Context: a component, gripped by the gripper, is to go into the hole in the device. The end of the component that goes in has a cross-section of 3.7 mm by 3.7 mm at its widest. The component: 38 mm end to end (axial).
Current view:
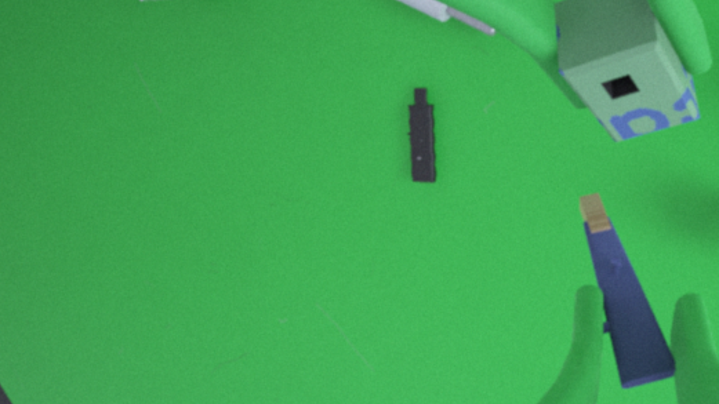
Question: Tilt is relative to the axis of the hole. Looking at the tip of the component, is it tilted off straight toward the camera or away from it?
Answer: Away
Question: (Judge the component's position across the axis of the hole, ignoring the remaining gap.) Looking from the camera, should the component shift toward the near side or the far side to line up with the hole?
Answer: Near side
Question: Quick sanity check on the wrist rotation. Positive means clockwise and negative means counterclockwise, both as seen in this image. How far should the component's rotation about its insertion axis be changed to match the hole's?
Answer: -26°
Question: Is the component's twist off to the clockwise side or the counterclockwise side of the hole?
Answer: clockwise
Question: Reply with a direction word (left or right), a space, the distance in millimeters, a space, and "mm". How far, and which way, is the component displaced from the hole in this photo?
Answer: left 7 mm
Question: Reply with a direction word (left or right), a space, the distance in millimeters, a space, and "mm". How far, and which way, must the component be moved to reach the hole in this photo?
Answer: right 7 mm
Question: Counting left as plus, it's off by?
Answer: 7 mm
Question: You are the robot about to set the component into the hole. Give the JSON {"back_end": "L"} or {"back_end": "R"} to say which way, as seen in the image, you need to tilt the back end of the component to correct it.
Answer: {"back_end": "L"}
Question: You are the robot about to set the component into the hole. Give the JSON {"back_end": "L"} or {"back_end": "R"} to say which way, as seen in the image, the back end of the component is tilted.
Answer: {"back_end": "R"}
